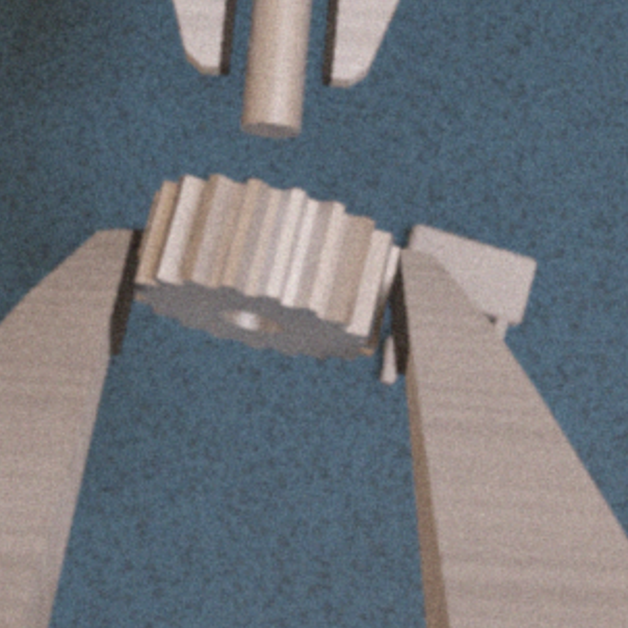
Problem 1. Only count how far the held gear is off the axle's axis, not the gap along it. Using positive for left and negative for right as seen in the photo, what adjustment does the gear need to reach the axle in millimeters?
+1.9 mm
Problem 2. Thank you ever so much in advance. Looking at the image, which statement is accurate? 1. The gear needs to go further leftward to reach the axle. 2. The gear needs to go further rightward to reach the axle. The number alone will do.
1
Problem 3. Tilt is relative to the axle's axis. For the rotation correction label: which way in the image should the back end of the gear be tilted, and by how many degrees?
Right, 9.0°
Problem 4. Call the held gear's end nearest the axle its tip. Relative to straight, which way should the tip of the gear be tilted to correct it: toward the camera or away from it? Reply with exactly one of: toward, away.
toward
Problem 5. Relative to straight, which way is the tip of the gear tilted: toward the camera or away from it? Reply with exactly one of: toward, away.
away
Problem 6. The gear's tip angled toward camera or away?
away
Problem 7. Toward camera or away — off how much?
6.1 mm away from the camera.
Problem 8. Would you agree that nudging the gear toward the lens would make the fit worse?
No
